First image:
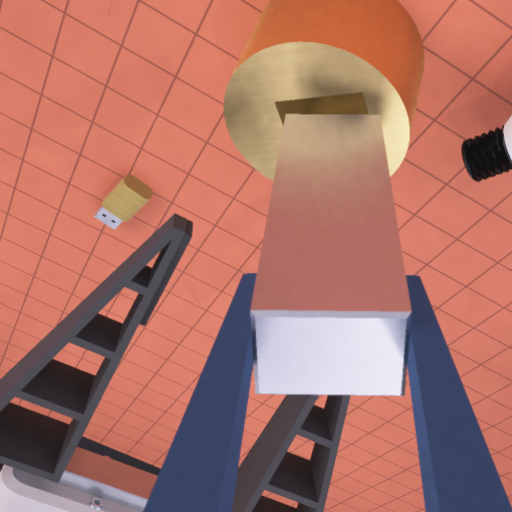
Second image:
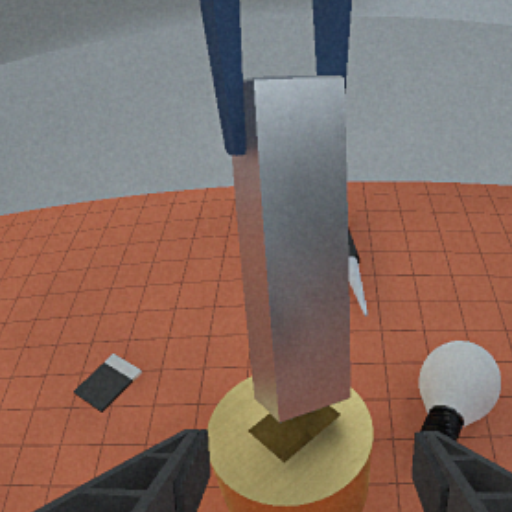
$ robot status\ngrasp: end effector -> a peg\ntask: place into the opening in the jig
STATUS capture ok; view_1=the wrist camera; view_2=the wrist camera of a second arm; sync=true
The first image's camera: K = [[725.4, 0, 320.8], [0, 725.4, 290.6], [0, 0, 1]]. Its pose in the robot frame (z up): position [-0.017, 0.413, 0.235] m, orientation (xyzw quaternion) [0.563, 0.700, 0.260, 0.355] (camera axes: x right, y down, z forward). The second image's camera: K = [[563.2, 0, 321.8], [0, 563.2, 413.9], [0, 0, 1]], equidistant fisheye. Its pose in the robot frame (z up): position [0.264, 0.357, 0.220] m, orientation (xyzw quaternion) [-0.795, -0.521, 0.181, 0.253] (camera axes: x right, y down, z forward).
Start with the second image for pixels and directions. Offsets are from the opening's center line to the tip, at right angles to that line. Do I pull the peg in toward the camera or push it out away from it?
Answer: Pull it in toward the camera, 2.3 mm.
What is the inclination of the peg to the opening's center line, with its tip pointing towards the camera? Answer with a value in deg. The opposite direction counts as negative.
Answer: +21.8
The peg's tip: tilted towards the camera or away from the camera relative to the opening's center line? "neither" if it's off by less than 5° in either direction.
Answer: towards
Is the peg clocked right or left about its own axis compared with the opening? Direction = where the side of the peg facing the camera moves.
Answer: left
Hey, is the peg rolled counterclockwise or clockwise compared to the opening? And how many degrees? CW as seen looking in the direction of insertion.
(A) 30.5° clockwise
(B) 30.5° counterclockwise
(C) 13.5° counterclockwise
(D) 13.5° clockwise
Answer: D
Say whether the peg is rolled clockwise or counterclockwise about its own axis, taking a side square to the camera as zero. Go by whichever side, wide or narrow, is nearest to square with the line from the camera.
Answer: counterclockwise
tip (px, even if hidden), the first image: (332, 143)
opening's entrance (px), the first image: (325, 123)
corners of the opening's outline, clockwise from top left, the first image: (274, 101), (362, 92), (376, 144), (292, 151)
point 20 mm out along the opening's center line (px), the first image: (313, 161)
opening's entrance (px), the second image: (294, 422)
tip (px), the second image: (302, 400)
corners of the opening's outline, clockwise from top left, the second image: (247, 430), (304, 385), (341, 414), (284, 463)
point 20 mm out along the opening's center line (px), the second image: (291, 390)
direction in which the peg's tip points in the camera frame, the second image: [0.03, 0.85, 0.53]
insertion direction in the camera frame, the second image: [0.03, 0.59, 0.81]
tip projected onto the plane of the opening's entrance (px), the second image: (303, 416)
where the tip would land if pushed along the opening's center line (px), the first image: (338, 123)
